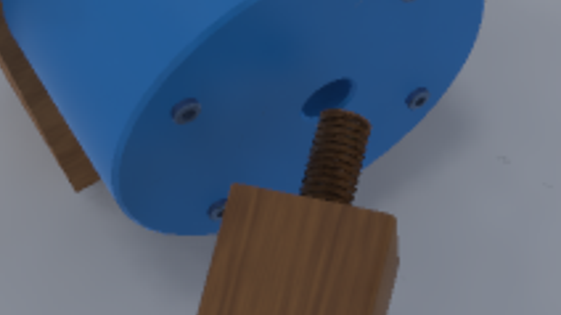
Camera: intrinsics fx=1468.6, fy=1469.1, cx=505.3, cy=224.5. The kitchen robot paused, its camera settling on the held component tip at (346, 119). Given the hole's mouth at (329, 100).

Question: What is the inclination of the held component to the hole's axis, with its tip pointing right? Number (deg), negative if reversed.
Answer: 45
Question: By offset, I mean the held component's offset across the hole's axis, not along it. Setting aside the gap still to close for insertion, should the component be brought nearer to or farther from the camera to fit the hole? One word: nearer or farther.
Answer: farther
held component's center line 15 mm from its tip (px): (322, 214)
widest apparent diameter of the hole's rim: 57 px
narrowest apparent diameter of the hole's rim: 26 px
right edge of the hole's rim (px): (352, 84)
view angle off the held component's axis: 67°
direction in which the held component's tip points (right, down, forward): [0.19, -0.92, 0.34]
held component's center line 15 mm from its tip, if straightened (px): (401, 197)
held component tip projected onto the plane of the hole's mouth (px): (320, 83)
